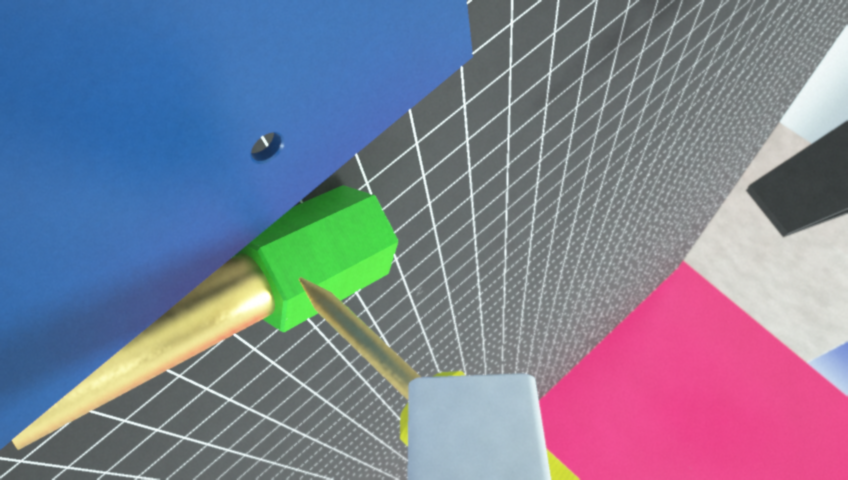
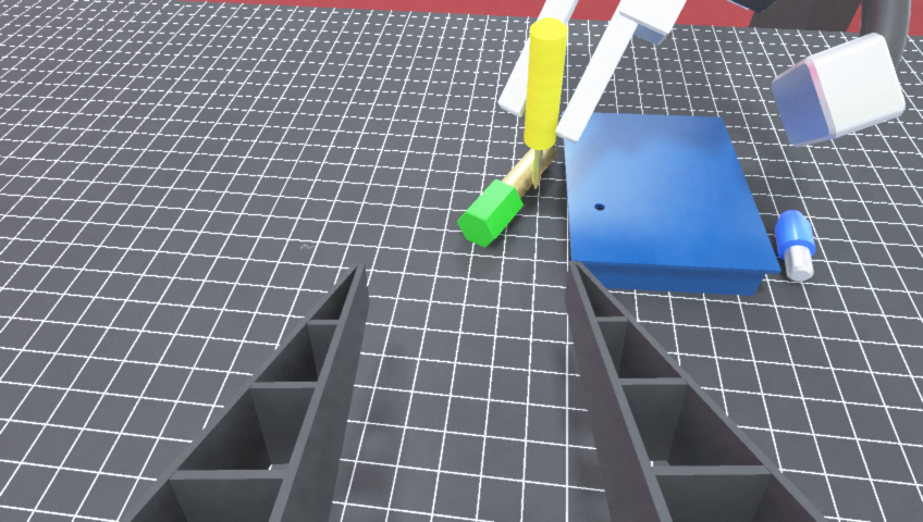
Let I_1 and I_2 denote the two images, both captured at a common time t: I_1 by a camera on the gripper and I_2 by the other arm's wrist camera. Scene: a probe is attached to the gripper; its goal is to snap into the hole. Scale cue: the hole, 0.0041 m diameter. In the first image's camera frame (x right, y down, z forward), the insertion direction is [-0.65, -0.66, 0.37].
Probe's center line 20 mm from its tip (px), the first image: [392, 366]
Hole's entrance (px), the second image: [599, 206]
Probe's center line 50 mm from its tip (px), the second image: [543, 92]
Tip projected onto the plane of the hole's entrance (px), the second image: [535, 192]
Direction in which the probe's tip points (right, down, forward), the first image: [-0.72, -0.61, 0.34]
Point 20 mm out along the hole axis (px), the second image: [608, 169]
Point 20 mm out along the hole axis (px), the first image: [375, 263]
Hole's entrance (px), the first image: [267, 148]

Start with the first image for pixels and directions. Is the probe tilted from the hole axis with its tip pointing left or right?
Left
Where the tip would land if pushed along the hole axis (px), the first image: [293, 270]

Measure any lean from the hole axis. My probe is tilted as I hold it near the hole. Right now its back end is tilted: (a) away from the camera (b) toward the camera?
a
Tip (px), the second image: [535, 188]

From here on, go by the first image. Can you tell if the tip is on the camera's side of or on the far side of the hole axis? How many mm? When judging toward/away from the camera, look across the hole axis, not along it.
Far side, 27 mm

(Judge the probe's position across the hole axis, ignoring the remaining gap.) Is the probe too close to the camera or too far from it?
Too far
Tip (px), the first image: [300, 278]
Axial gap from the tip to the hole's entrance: 2 mm
